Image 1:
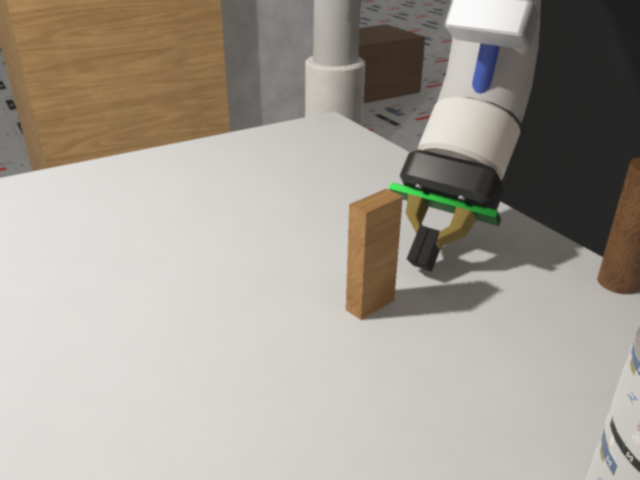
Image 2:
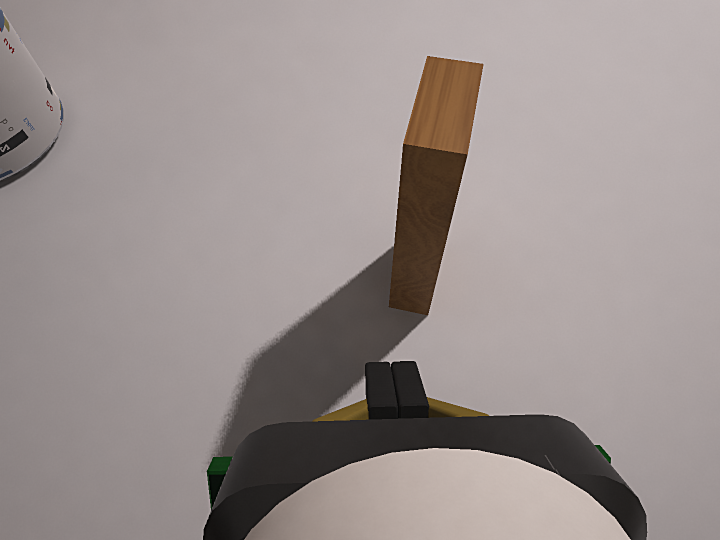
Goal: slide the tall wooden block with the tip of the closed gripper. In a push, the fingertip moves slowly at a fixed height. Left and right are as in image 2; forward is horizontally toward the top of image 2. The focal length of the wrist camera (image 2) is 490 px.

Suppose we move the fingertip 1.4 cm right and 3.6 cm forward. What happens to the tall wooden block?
It slides, and turns counterclockwise by about 15° (seen from above).
